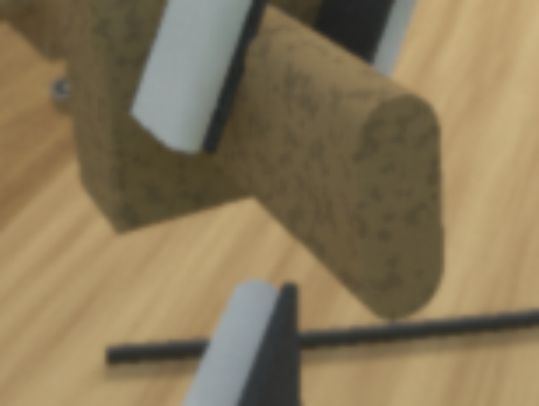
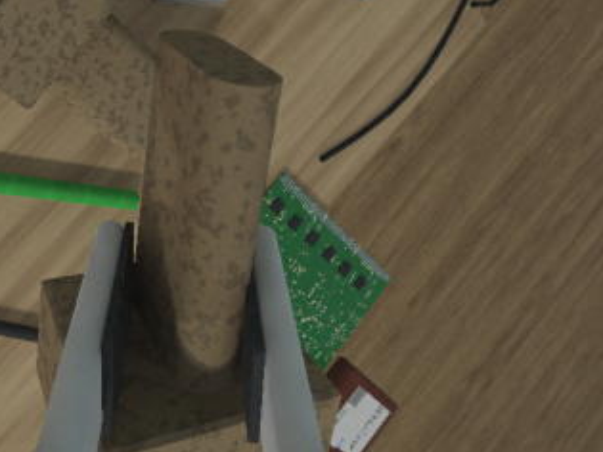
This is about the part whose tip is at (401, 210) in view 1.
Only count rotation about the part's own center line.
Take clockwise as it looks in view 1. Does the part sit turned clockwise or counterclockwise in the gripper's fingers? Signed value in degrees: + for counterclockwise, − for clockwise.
24.6
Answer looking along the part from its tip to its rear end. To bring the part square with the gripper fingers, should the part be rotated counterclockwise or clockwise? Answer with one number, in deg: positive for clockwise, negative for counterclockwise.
24.6
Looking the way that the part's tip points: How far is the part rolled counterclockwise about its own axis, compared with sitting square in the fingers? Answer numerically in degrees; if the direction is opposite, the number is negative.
-24.6
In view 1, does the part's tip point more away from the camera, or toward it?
Toward
